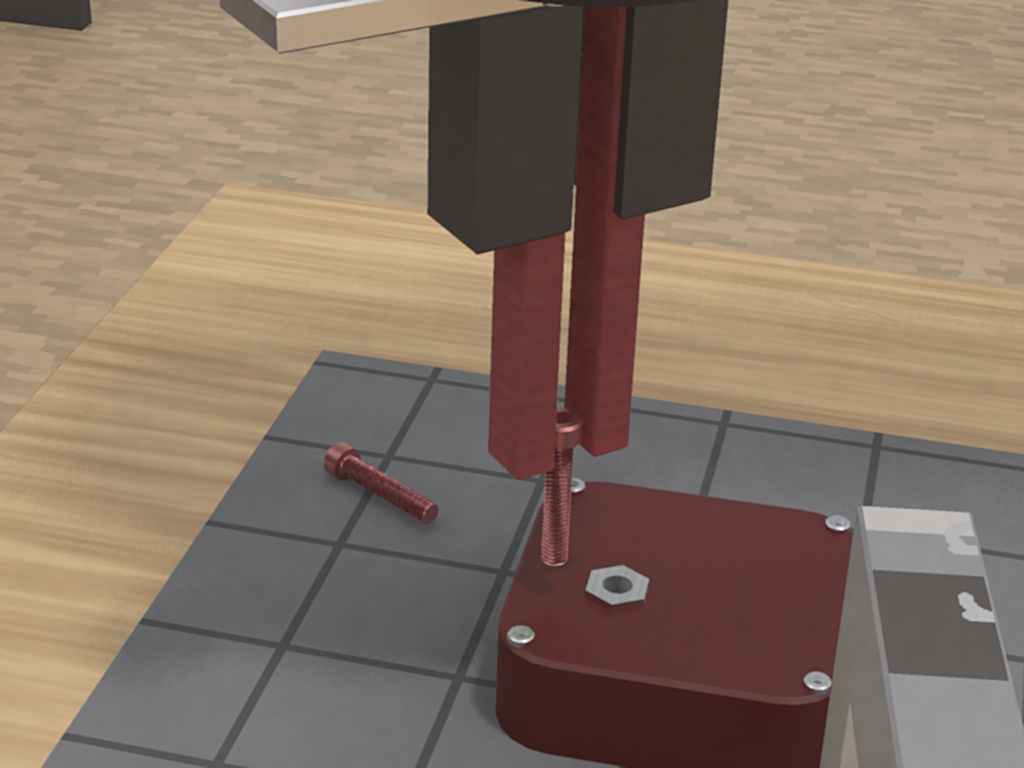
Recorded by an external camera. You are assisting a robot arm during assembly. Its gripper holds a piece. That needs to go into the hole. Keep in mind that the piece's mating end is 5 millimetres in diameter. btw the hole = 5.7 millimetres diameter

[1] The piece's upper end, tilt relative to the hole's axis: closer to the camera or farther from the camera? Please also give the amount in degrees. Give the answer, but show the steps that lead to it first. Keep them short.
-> If it were straight, the piece would be seen about 54° from end-on
It's seen about 54° from end-on
Its upper end leans 54 - 54 = 0°
Answer: 0°
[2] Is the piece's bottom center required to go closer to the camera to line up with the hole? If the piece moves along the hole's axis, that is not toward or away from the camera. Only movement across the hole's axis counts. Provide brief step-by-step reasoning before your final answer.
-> Bottom at (554, 559), hole at (617, 584)
Gap along the axis ≈ 6.4 mm
Pushed straight in, it lands at (552, 586)
Its miss has a component of 6.5 px closer to the camera
Scale that way ≈ 3.19 px/mm
Offset = 6.5 / 3.19 = 2.0 mm
Answer: no
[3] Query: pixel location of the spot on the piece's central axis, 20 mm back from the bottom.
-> (558, 468)
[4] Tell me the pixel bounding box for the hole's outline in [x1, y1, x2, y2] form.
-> [602, 575, 632, 593]
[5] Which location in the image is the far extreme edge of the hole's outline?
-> (617, 575)
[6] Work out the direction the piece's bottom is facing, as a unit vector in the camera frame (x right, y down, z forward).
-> [-0.03, 0.86, 0.51]
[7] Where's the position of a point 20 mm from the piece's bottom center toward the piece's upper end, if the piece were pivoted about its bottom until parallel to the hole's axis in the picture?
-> (558, 468)
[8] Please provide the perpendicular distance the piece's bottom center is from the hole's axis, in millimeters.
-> 12.2
